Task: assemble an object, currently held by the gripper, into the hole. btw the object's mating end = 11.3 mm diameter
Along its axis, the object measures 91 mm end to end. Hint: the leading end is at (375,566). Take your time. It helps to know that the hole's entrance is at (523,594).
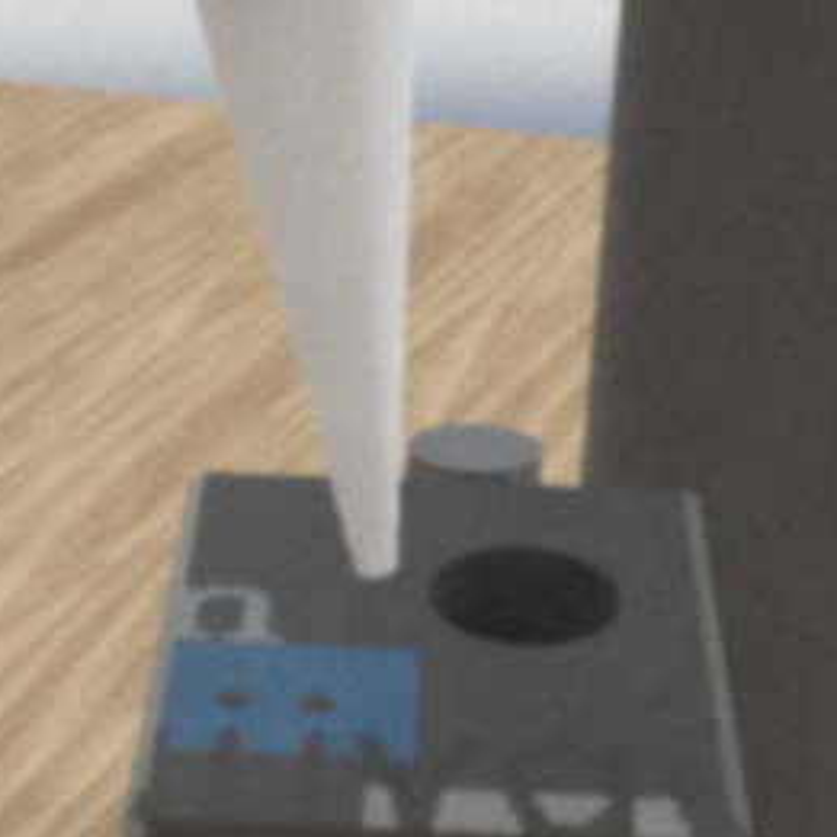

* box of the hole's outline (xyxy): [428, 546, 620, 646]
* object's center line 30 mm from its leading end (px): (310,31)
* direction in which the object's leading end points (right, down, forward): [0.13, 0.77, 0.62]
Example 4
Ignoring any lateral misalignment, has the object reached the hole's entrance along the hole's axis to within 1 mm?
no
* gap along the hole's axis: 6 mm
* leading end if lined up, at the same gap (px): (531,506)
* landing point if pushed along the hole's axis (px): (372,656)
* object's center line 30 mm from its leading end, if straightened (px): (397,30)
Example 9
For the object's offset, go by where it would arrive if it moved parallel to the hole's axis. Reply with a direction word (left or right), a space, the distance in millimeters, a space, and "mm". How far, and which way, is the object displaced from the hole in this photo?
left 9 mm
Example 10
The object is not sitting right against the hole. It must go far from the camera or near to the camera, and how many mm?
Far from the camera, by 8 mm.
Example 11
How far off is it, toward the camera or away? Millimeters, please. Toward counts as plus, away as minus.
+8 mm
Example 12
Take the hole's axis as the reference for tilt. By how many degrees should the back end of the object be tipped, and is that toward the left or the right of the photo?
8°, toward the right.
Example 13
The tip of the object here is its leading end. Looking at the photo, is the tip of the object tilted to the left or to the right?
To the right.
